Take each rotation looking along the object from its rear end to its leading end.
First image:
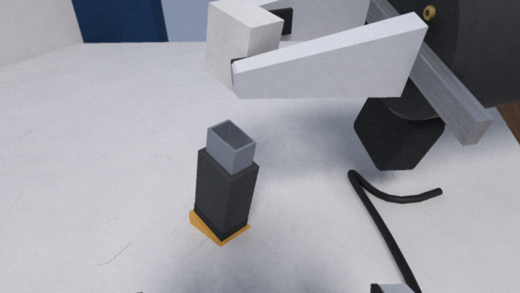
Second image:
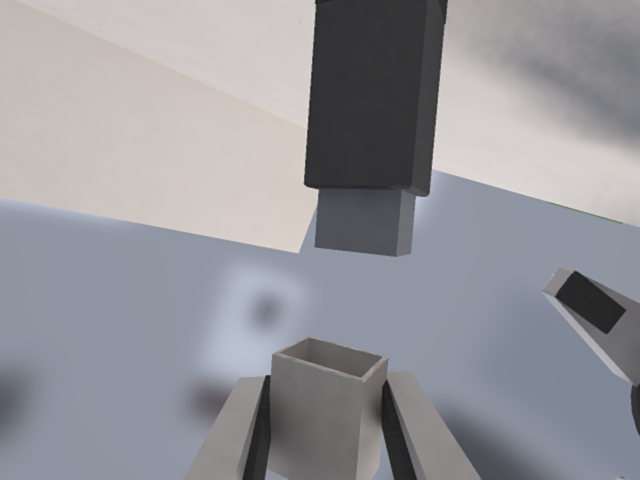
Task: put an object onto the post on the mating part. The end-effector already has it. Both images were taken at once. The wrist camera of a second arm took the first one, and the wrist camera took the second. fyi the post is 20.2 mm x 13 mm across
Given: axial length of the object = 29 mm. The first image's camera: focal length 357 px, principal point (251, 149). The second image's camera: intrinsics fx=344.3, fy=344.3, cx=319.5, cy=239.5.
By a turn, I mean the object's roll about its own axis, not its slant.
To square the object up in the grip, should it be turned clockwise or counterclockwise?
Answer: clockwise

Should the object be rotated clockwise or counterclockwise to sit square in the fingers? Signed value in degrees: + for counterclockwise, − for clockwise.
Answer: -29
